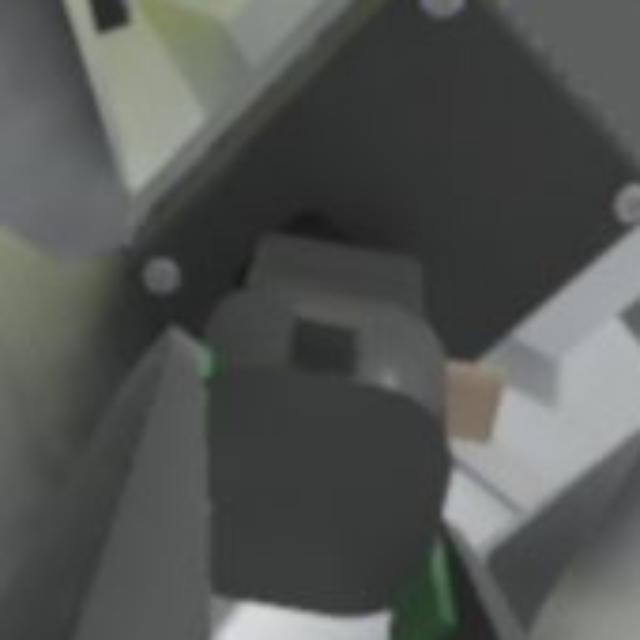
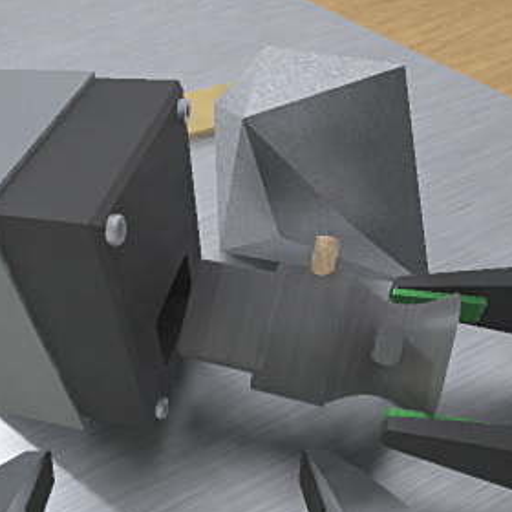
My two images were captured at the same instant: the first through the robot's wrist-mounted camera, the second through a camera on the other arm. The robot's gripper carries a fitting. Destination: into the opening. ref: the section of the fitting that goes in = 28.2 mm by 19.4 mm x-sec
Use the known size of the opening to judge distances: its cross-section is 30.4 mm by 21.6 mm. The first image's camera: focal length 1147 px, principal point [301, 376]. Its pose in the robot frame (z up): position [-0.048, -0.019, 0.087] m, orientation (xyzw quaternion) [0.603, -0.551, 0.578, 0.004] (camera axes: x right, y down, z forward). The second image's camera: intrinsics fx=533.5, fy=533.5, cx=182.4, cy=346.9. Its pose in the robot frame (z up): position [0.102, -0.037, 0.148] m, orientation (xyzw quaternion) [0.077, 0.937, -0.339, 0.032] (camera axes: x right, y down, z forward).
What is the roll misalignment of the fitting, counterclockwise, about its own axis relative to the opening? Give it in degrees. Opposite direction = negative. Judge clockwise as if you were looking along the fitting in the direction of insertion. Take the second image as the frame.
36.0
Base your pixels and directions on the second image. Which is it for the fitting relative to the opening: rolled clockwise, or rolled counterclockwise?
Counterclockwise
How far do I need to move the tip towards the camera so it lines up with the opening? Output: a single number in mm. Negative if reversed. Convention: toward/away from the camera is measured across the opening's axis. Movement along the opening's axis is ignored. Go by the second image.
-4
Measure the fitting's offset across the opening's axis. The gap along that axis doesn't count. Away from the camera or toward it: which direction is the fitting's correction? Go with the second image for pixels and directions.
Away from the camera.
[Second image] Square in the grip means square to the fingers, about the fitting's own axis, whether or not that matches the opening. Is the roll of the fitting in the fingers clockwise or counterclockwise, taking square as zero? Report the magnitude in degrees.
Counterclockwise, 31.0°
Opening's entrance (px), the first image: [327, 298]
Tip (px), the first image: [333, 295]
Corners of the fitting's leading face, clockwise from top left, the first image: [264, 232], [419, 258], [399, 355], [251, 329]
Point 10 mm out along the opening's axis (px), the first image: [327, 321]
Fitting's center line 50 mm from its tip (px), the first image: [311, 433]
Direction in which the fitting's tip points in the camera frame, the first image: [0.08, -0.44, 0.89]
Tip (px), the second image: [195, 310]
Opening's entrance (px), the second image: [176, 310]
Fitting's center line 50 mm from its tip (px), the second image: [370, 347]
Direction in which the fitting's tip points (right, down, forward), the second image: [-0.94, -0.22, 0.27]
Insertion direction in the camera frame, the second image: [-0.95, -0.16, 0.27]
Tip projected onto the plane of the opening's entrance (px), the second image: [173, 306]
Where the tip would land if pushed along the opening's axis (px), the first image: [333, 280]
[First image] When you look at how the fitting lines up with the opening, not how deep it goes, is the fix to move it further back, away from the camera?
Yes
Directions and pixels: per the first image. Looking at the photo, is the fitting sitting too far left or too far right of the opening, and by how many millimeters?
Too far right, 1 mm
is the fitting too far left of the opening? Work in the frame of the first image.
no
